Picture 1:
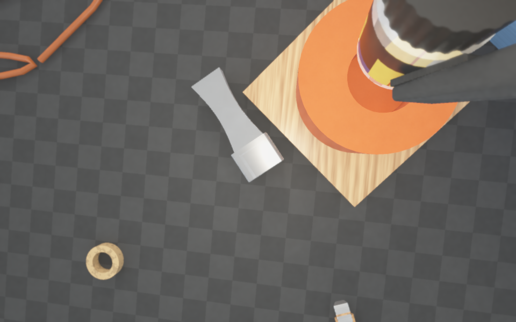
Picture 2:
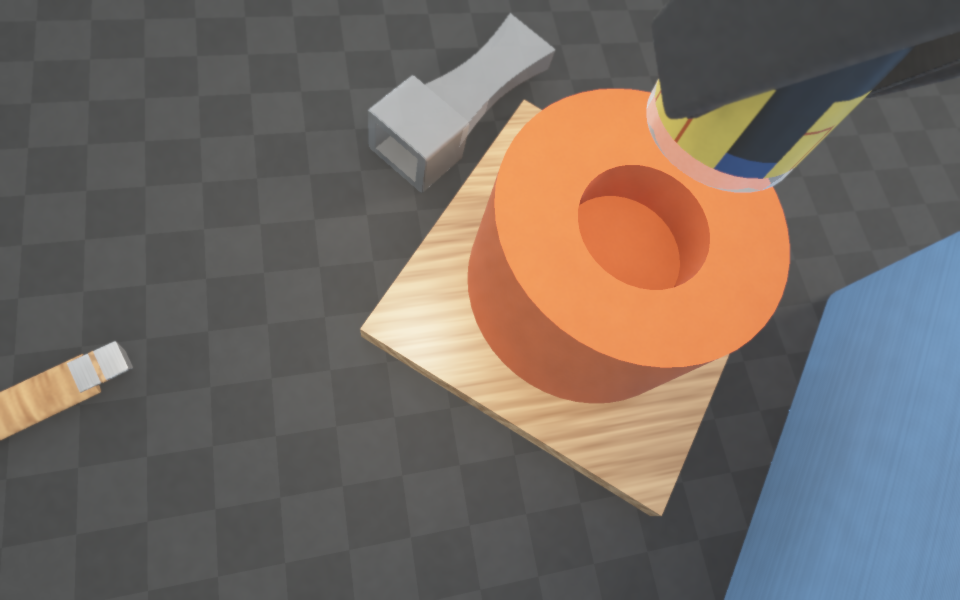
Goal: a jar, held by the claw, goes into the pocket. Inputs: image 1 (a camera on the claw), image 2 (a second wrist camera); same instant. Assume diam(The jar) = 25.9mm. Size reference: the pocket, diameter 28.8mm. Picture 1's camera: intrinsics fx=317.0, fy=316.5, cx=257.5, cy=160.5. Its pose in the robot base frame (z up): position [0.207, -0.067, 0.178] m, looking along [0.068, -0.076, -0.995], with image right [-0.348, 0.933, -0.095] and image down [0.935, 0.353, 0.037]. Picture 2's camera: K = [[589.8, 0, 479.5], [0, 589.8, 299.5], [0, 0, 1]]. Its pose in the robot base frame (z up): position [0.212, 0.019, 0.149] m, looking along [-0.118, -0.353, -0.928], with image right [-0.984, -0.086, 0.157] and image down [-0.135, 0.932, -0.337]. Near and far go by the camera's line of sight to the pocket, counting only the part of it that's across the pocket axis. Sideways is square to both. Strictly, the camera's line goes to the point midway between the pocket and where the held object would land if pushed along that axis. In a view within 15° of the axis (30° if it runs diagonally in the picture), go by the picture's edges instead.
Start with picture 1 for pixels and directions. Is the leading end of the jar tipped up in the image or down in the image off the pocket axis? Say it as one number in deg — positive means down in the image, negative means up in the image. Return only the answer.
0
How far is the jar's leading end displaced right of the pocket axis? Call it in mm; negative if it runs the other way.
-3
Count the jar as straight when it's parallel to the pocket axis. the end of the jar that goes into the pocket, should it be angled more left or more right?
left
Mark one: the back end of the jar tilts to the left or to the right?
left
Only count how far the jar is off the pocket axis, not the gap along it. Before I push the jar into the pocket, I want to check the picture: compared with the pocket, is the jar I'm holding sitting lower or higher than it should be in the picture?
higher
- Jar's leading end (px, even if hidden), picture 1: (398, 50)
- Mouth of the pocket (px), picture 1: (384, 76)
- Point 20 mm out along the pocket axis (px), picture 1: (402, 63)
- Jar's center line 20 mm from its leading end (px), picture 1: (418, 26)
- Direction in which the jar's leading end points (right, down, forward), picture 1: [0.18, -0.04, 0.98]
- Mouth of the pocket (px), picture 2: (644, 225)
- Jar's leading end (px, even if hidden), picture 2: (715, 135)
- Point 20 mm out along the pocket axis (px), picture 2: (692, 173)
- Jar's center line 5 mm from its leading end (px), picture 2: (731, 114)
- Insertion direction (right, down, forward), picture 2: [-0.16, 0.34, 0.93]
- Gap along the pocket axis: 26 mm
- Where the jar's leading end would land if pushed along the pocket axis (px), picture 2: (650, 209)
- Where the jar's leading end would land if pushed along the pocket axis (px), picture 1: (375, 70)
